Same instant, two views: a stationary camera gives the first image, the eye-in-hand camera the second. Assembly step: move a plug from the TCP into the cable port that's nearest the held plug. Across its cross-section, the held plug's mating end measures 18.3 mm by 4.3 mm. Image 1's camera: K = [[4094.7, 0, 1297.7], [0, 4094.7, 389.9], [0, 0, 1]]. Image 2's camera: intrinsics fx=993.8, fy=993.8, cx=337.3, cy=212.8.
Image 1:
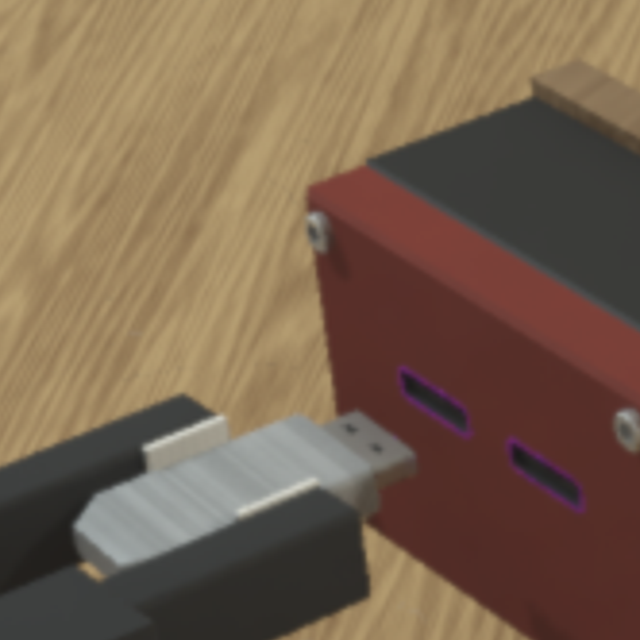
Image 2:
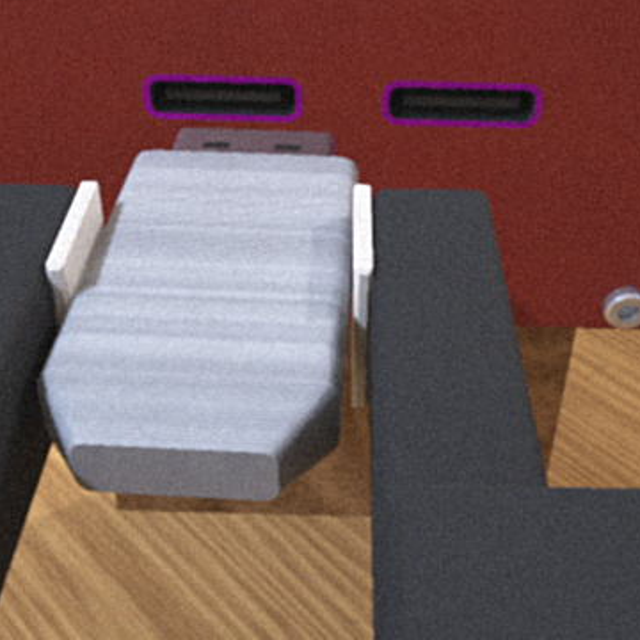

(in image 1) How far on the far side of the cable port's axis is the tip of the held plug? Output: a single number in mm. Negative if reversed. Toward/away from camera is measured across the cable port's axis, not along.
-4.5

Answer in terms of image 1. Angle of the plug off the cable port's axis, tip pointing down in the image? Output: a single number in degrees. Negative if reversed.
1

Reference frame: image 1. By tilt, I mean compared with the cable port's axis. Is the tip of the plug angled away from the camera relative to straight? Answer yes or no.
no

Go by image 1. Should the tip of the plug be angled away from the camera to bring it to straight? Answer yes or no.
yes

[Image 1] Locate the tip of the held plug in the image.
x=387, y=441

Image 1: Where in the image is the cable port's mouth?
x=434, y=401

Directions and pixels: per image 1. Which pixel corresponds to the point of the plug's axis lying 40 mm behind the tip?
x=155, y=537

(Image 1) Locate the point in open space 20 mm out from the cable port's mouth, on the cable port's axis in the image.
x=326, y=448

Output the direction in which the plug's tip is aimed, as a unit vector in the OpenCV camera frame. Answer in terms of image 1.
[0.75, -0.35, 0.56]

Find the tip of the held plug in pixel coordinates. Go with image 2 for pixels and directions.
x=257, y=145

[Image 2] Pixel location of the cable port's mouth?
x=223, y=98

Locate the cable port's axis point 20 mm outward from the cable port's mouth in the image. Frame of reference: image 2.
x=203, y=180

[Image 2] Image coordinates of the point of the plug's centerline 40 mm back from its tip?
x=196, y=386

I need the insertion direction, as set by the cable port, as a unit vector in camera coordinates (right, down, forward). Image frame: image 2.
[0.01, -0.55, 0.84]

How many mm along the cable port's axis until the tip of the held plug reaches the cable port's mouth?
12.2 mm

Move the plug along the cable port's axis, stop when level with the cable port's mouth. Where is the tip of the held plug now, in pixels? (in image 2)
x=265, y=97

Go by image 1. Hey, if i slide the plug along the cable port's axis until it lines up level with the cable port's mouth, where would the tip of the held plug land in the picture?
x=453, y=413

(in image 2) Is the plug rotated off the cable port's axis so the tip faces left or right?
Right

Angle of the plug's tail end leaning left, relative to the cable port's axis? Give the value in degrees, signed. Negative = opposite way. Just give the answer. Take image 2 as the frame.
2
